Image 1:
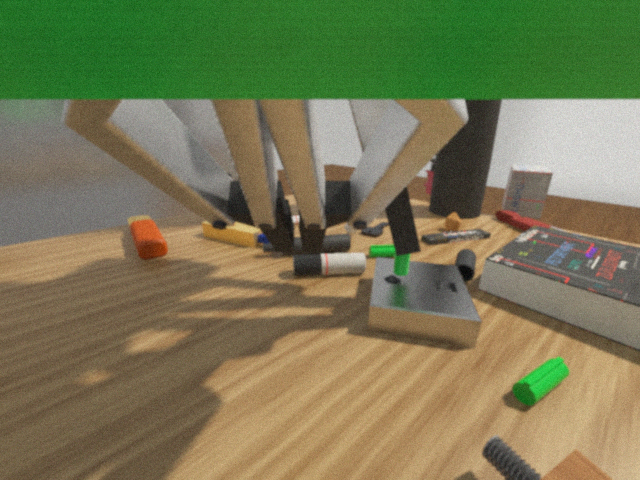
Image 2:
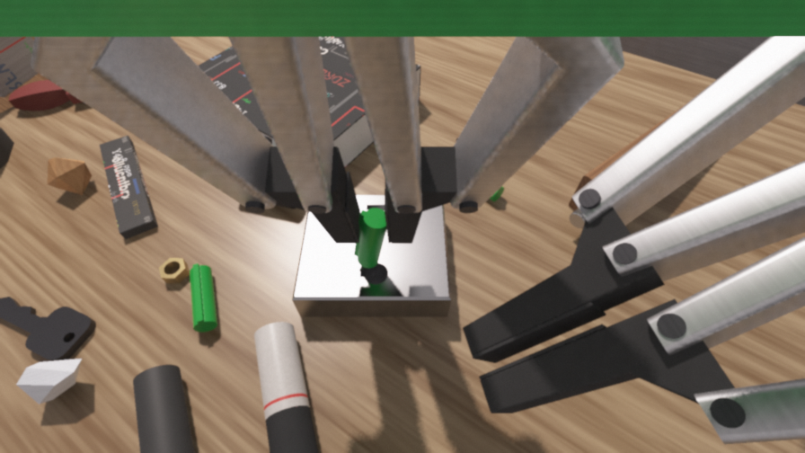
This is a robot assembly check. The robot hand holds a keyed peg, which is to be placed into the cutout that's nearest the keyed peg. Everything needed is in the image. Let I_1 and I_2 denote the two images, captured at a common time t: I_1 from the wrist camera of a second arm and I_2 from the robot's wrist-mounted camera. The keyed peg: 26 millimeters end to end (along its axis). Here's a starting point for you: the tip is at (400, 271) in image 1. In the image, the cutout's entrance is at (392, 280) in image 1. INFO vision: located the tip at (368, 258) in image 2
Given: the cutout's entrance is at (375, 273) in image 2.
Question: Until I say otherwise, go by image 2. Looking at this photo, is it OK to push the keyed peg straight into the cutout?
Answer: No. Swing the keyed peg's top 10° left and 2° farther from the camera, pivoting on its tip. Turn it 21° counterclockwise, as seen from its top. Shift the keyed peg 2 mm right and 4 mm closer to the camera. Then guide it straight in.
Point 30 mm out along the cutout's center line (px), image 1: (398, 230)
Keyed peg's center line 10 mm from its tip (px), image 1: (402, 257)
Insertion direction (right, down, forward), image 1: [-0.01, 0.93, 0.36]
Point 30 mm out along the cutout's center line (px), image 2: (370, 227)
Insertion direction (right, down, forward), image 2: [0.00, 0.59, 0.81]
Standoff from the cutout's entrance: 4 mm
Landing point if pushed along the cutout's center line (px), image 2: (368, 264)
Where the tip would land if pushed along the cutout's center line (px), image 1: (399, 278)
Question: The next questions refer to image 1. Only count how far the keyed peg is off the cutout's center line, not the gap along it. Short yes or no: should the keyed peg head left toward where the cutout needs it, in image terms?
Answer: Yes
